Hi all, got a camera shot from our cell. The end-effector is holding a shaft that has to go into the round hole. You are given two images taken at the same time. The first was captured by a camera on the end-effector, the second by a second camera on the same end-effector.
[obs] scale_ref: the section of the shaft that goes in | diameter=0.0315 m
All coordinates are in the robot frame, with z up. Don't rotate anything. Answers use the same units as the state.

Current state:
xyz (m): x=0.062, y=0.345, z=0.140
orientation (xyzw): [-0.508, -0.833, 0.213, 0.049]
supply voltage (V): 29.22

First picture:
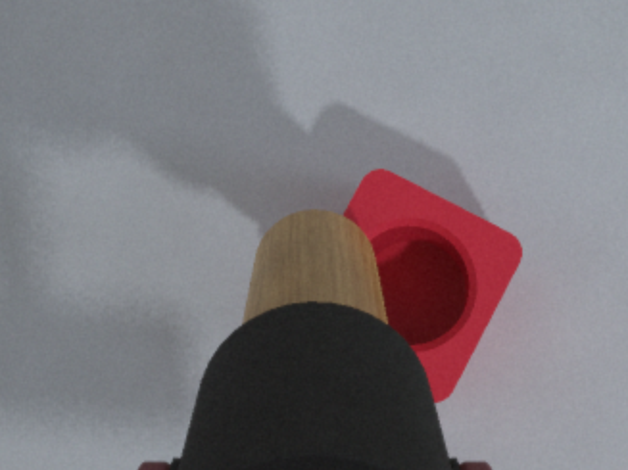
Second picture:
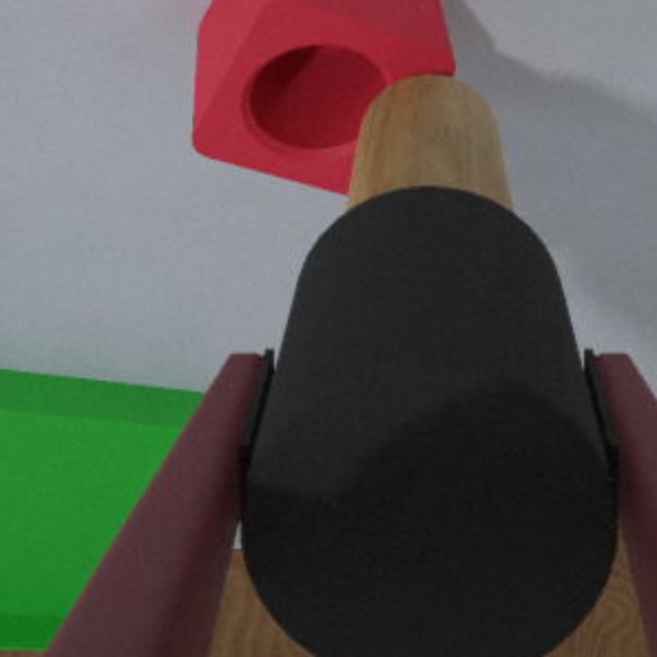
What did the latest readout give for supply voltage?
29.22 V

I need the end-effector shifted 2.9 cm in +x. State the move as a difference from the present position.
x=0.029, y=0.000, z=0.000
